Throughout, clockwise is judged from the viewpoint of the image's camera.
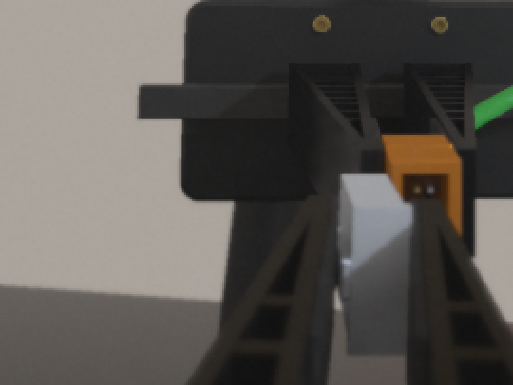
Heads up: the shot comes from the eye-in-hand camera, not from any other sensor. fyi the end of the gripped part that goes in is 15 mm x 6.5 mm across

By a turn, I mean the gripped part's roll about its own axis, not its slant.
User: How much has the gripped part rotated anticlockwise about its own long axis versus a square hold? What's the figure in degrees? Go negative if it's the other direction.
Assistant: 0
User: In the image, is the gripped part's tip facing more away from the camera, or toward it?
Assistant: Away
